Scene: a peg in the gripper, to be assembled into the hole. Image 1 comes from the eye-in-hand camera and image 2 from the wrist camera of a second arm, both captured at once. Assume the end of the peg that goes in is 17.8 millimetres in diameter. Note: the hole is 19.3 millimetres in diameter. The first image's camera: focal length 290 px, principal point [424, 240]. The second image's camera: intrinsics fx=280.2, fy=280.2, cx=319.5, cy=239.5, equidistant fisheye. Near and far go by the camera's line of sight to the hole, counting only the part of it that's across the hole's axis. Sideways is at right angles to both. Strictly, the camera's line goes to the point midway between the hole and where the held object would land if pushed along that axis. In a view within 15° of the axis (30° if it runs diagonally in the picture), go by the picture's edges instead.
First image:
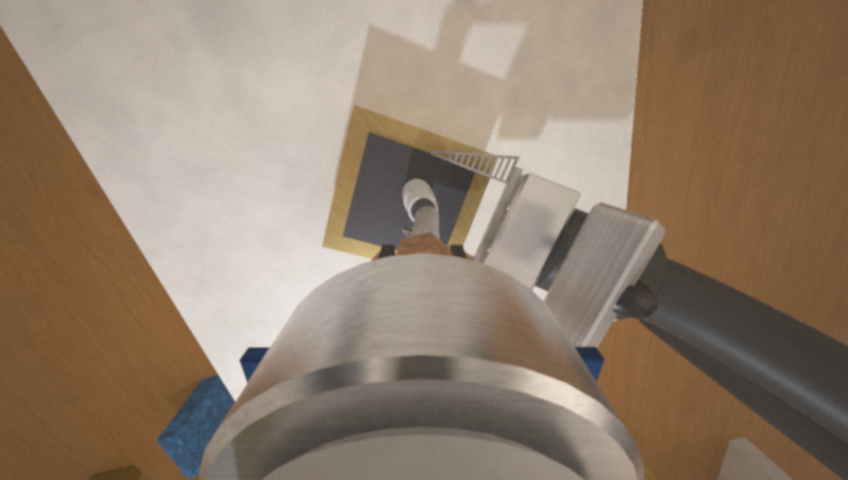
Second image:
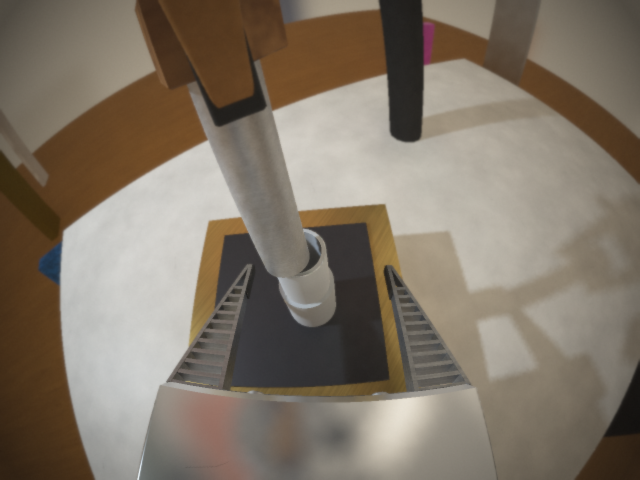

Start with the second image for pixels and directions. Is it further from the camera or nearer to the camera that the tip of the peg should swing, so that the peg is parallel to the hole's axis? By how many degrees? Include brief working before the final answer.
If it were straight, the peg would be seen about 31° from end-on
It's seen about 40° from end-on
Its back end leans 40 - 31 = 9° further from the camera, so its tip points nearer to the camera
=> further, 9 degrees

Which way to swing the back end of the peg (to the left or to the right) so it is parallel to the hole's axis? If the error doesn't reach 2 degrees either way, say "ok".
ok

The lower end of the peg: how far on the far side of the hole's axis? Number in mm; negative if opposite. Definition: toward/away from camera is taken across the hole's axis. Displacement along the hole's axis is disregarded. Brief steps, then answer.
The second image: tip at [287, 259], hole at [297, 251]
The first image: tip at [427, 216], hole at [423, 210]
Let g be the gap along the axis, d the offset away from the second image's camera, and s the offset to the right in the second image
s ≈ -4.7 mm
In the second image it looks -2.0 mm out along the axis: 0.54 g + 0.84 d + 0.03 s = -2.0
In the first image it looks 0.9 mm across the axis (right is positive): -0.92 d + 0.4 s = 0.9
Solving: g = 1.3 mm, d = -3.0 mm
=> -3.0
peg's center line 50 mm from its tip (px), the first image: [424, 241]
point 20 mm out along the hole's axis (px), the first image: [426, 218]
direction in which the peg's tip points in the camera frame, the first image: [0.04, -0.37, 0.93]
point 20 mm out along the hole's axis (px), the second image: [288, 220]
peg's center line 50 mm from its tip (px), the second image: [246, 145]
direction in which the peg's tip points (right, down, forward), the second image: [0.14, 0.65, 0.75]
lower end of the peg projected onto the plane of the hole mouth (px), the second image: [287, 261]
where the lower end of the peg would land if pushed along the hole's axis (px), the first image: [426, 216]

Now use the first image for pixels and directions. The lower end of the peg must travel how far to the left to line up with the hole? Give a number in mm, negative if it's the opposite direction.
0.9
